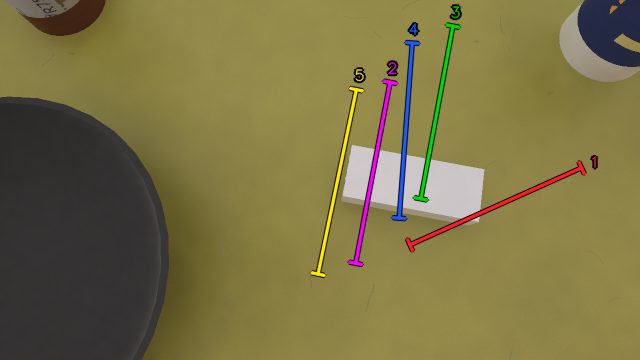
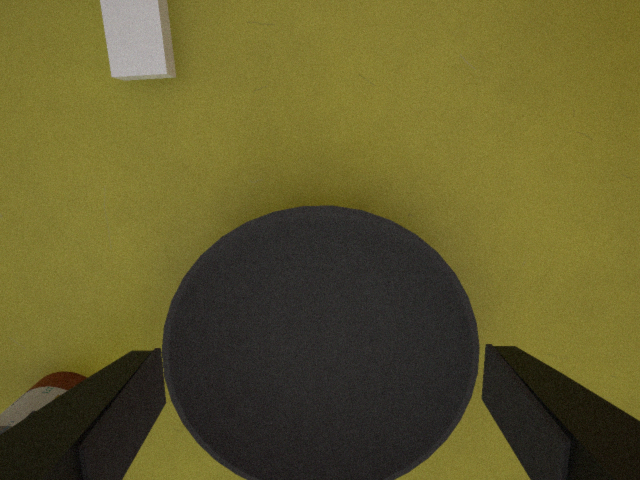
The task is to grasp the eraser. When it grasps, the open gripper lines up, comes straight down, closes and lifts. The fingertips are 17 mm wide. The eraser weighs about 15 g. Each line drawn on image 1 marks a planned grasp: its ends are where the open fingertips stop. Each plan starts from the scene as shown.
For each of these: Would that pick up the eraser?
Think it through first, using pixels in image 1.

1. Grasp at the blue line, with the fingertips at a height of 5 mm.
Open fingertips: (399, 218) and (412, 42)
Way in: clear.
The fingers overlap it by 8 mm from their tips.
Width at the pads: 23 mm
Once gripped, the pads press on it head-on.
Weight: about 15 g
Center of mass: (410, 185), 4 mm horizontally from the middle of where it's gripped
The pads can hold that.
Answer: Yes.

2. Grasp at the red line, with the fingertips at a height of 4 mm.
Open fingertips: (410, 244) and (581, 167)
Way in: clear.
The fingers overlap it by 9 mm from their tips.
They only catch its edge, so the first finger pushes it aside.
Answer: No.

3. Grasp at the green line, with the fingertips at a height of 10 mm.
Open fingertips: (420, 198) and (452, 26)
Way in: a finger hits the eraser at (403, 196).
Answer: No.
